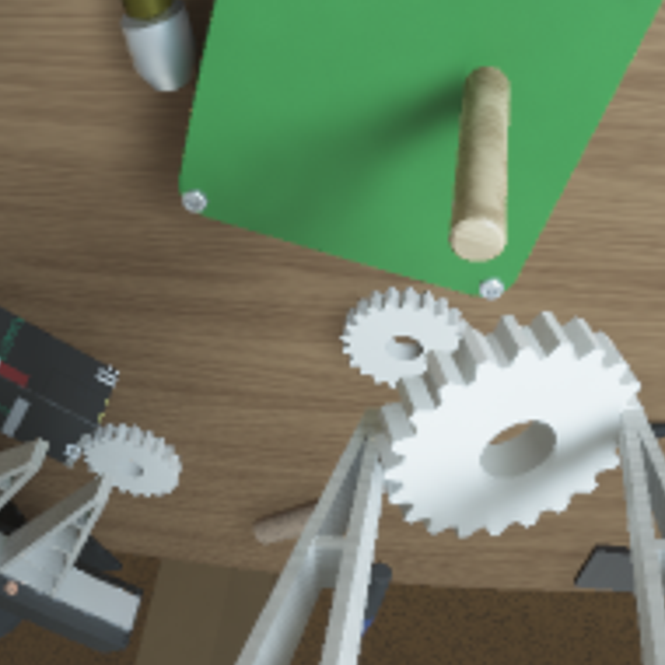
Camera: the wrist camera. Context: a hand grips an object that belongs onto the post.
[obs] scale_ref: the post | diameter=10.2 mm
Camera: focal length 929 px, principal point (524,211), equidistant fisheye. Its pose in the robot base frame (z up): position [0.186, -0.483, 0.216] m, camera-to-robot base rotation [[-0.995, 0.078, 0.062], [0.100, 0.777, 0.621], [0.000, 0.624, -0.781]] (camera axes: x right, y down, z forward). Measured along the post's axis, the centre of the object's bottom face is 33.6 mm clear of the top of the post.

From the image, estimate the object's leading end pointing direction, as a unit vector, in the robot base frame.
[0.37, 0.02, -0.93]
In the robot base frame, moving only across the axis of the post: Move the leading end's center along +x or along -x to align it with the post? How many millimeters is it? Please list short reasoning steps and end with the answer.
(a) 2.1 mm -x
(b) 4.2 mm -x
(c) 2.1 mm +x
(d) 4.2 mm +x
Move right ≈ -5.3 mm, along [-0.99, 0.15, 0.00]
Move to the far side ≈ -7.2 mm, along [0.15, 0.99, 0.00]
x: -5.3 × -0.99 + -7.2 × 0.15 = 4.2 mm
Answer: d
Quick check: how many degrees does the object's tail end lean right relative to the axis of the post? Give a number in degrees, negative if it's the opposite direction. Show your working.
Leading end at (501,416)
10 mm back along its center line: (524,461)
If it were straight, that would be at (500,467)
The difference has a component of 24.1 px right
At about 6.62 px/mm, that's 24.1 / 6.62 = 3.6 mm
Its tail end leans asin(3.6 / 10) = 21° that way, so its leading end points left
Answer: +21
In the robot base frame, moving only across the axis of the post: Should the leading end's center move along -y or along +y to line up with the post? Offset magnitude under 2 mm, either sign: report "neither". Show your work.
Move right ≈ -5.3 mm, along [-0.99, 0.15, 0.00]
Move to the far side ≈ -7.2 mm, along [0.15, 0.99, 0.00]
y: -5.3 × 0.15 + -7.2 × 0.99 = -7.9 mm
Answer: -y
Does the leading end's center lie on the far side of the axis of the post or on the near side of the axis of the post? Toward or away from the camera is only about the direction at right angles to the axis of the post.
far side
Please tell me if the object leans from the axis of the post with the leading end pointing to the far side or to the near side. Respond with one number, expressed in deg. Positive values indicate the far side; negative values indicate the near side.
+5
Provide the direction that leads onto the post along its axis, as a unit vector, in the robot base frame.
[0.00, 0.00, -1.00]
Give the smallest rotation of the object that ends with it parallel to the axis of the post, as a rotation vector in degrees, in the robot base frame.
[-1, 22, 0]
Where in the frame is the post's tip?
(476,243)
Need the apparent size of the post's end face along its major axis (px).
48 px
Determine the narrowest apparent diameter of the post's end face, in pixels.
36 px
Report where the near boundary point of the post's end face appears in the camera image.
(477,224)
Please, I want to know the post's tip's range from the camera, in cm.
16.6 cm
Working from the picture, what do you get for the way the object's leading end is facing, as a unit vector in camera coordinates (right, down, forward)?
[-0.37, -0.53, 0.76]
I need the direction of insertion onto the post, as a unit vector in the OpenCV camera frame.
[0.00, -0.62, 0.78]
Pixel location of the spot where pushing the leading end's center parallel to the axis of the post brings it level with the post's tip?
(504,274)
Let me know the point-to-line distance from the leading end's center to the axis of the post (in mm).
9.0 mm
